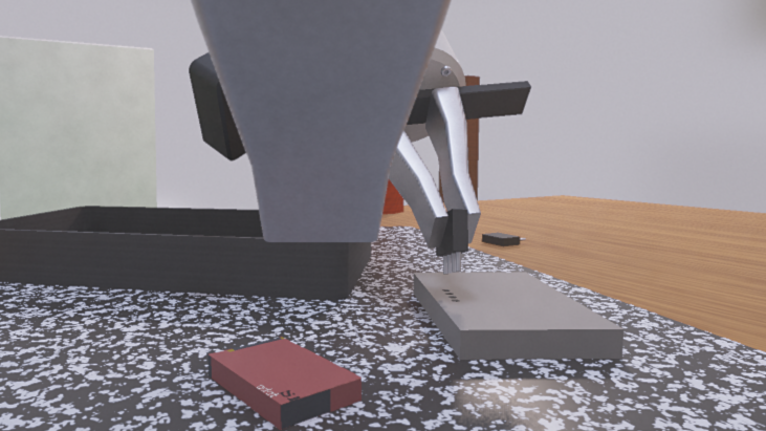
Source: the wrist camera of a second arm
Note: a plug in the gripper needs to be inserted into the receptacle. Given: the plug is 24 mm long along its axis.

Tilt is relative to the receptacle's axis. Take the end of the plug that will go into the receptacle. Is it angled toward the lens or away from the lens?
Toward the lens
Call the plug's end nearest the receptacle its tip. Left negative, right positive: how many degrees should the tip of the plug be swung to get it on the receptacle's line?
-2°
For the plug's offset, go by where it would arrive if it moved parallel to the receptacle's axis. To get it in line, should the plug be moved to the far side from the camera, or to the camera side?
To the far side from the camera, 4 mm.
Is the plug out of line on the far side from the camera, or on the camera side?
On the camera side, 4 mm.
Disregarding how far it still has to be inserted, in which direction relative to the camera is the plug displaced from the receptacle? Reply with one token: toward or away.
toward
